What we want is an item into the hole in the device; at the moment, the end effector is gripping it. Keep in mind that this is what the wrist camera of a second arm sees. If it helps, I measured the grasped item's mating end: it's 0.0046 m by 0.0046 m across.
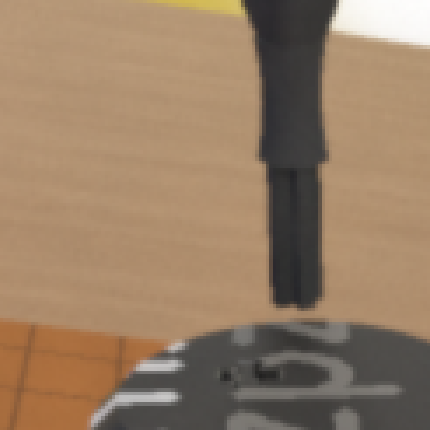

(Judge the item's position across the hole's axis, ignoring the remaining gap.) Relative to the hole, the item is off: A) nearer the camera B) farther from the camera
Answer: B
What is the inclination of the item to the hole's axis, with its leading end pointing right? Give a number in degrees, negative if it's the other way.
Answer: 0
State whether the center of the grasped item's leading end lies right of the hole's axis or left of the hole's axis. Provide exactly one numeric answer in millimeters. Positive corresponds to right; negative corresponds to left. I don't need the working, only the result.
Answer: 4.4
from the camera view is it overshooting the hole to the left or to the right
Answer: to the right
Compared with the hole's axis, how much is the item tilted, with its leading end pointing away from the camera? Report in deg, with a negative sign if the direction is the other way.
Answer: 1
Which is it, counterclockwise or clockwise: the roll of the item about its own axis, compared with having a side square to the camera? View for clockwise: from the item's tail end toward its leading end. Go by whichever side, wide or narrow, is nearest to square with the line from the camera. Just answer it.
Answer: counterclockwise
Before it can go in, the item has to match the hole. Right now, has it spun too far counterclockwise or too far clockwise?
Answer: counterclockwise
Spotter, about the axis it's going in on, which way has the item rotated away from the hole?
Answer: Counterclockwise
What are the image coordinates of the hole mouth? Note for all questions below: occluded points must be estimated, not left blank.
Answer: (249, 373)
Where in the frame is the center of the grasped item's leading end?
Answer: (296, 301)
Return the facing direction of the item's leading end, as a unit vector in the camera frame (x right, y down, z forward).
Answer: [0.04, 0.93, 0.35]
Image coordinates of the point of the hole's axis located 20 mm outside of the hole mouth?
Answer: (238, 140)
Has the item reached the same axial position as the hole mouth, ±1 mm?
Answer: yes
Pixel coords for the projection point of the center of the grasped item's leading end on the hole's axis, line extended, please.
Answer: (249, 371)
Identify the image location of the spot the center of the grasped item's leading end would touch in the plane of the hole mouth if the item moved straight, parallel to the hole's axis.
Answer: (297, 303)
